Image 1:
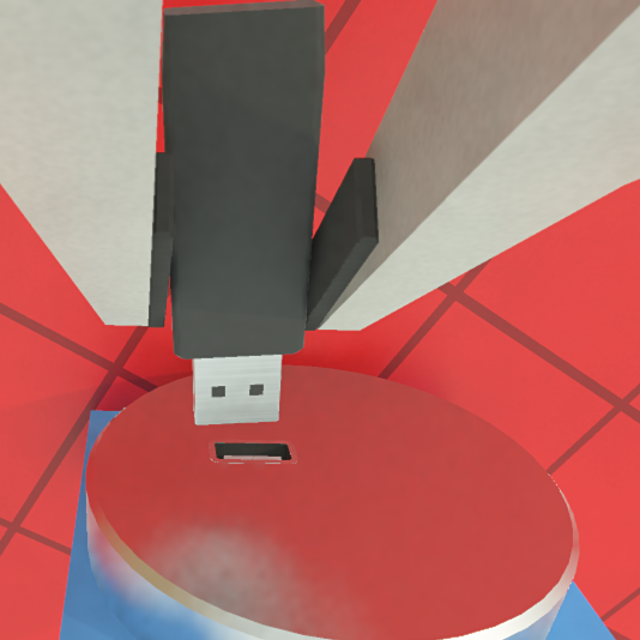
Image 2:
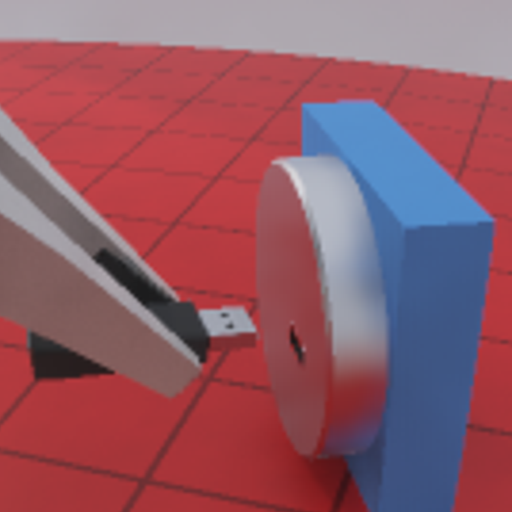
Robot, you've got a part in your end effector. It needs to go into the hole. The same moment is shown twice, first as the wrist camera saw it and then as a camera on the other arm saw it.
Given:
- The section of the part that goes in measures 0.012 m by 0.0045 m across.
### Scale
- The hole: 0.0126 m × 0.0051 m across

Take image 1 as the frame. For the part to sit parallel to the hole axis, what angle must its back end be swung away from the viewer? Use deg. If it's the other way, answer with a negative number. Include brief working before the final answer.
If it were straight, the part would be seen about 60° from end-on
It's seen about 55° from end-on
Its back end leans 60 - 55 = 5° toward the viewer, so its tip points away from the viewer
So: 5

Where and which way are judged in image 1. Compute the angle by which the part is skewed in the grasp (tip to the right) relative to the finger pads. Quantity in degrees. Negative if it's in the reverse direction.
5

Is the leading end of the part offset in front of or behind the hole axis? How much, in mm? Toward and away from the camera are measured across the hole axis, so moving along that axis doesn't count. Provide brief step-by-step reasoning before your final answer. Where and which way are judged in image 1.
Image 1: tip at (235, 415), hole at (252, 451)
Image 2: tip at (249, 326), hole at (296, 345)
Let g be the gap along the axis, d the offset away from image 1's camera, and s the offset to the right in image 1
s ≈ -3.3 mm
In image 1 it looks 4.9 mm out along the axis: 0.84 g + 0.54 d + 0.01 s = 4.9
In image 2 it looks -5.8 mm across the axis (down is positive): 0.74 d - 0.68 s = -5.8
Solving: g = 12.9 mm, d = -10.9 mm
So: 10.9 mm in front

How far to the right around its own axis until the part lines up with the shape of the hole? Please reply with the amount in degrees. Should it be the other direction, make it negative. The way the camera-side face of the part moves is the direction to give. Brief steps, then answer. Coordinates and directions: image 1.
Across its tip, its midline runs from (194, 417) to (276, 413)
Matched to the hole, that would run from (194, 417) to (276, 413)
So it's rolled about 0°
So: 0

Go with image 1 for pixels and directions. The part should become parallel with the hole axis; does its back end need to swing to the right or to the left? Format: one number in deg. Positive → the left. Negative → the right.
-4

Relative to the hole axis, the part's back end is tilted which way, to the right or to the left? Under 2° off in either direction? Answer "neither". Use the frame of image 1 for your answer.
Left

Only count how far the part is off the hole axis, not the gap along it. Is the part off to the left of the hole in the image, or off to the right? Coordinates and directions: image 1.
It's off to the left.
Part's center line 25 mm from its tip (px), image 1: (237, 251)
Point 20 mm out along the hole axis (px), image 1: (265, 342)
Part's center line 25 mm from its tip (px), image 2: (145, 336)
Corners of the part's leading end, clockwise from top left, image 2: (243, 306), (258, 330), (256, 347), (242, 322)
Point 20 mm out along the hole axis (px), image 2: (216, 355)
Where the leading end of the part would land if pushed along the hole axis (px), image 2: (302, 320)
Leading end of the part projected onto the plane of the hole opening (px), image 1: (228, 486)

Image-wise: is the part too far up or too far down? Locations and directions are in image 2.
Too far up

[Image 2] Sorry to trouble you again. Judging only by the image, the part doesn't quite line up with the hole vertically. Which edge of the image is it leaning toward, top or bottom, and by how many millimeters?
Top, 5.9 mm
